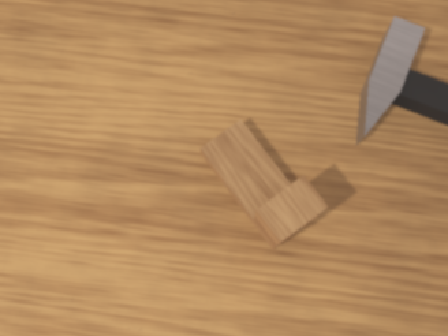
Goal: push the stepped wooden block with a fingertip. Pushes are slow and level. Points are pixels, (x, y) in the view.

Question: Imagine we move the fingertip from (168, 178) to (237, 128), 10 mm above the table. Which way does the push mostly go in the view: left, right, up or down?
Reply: right

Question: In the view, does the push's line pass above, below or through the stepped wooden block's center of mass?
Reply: Above it

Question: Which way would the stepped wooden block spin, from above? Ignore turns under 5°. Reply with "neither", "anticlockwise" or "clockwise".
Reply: clockwise
